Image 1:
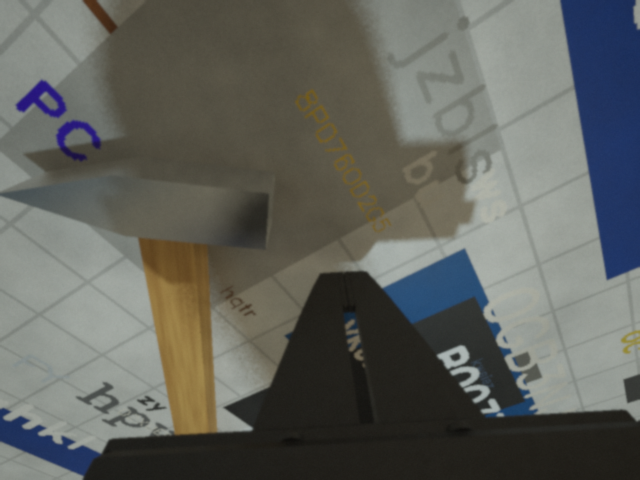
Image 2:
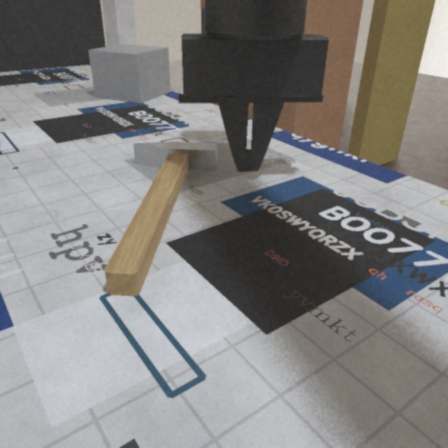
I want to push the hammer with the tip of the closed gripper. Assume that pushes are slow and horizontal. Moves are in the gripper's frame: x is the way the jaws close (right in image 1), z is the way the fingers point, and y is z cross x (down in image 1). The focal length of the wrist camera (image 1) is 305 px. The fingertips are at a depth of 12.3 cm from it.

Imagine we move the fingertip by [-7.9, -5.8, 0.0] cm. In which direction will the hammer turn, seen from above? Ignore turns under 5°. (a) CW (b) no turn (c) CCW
c

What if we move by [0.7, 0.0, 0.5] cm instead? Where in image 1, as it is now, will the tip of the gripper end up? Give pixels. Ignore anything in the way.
[359, 267]

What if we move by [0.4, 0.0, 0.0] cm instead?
[352, 274]
